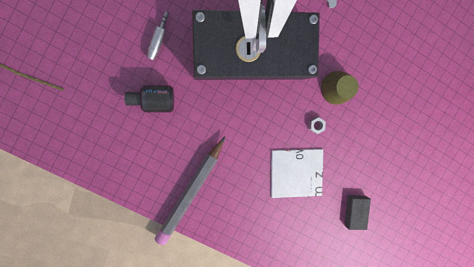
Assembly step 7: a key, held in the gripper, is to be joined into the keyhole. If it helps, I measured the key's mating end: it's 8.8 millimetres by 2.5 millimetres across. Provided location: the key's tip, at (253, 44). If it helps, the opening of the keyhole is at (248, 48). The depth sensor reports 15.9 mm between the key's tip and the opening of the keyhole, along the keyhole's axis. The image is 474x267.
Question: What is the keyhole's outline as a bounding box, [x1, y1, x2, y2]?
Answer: [246, 41, 250, 55]
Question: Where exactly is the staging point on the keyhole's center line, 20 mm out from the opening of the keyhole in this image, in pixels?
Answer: (253, 43)
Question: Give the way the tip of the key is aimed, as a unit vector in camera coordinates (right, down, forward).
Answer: [-0.02, -0.12, 0.99]
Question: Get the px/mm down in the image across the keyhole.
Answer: 1.4
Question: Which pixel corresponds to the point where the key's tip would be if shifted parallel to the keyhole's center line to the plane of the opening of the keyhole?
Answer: (250, 48)
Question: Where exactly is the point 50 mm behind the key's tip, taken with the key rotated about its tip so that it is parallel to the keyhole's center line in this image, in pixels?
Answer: (271, 27)
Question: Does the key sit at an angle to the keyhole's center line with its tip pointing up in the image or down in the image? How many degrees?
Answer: 0 deg
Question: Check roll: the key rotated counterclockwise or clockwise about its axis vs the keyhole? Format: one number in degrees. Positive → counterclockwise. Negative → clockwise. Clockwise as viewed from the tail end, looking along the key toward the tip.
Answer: 2
